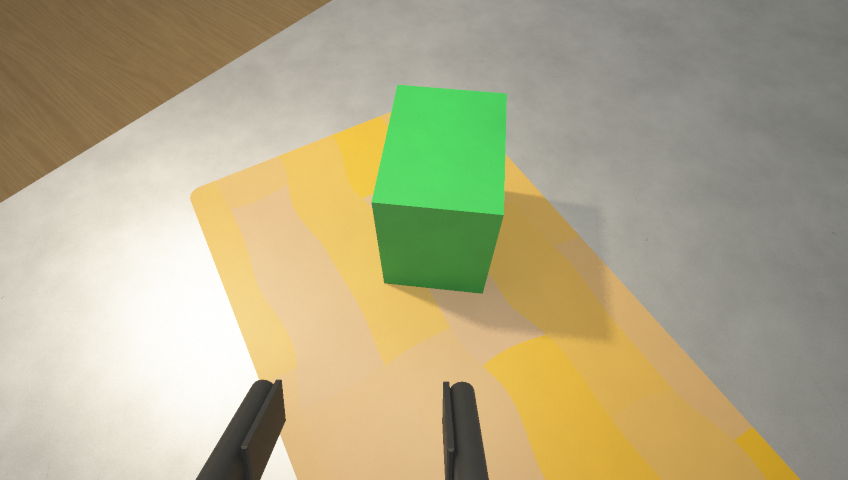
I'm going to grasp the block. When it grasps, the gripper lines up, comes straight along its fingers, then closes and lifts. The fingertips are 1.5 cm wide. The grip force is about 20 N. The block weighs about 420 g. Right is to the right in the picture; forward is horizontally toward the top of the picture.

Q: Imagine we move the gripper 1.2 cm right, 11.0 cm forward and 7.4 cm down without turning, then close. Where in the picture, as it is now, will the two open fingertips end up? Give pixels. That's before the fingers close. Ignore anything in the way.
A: (370, 230) and (454, 230)

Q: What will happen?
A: A finger hits the block on the way in.
